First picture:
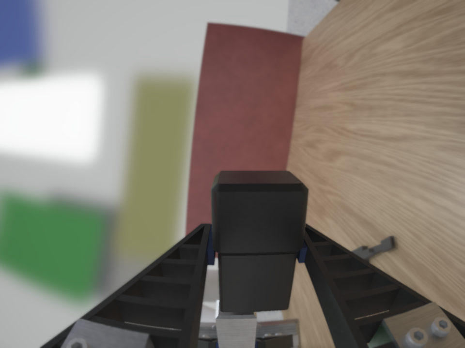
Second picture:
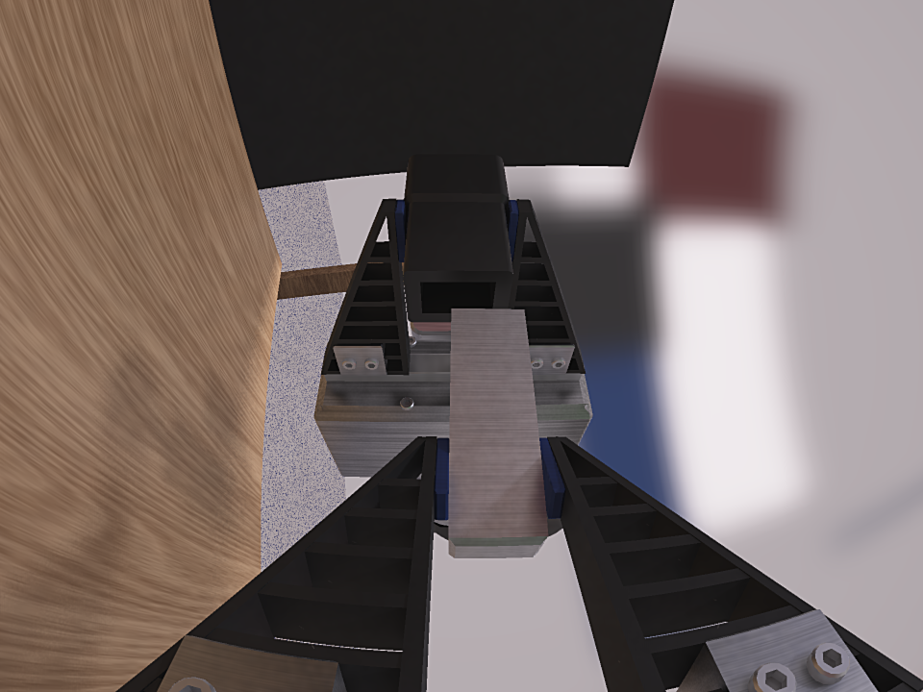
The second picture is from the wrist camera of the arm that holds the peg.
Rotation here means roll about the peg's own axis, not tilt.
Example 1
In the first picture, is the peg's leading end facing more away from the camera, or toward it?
Toward
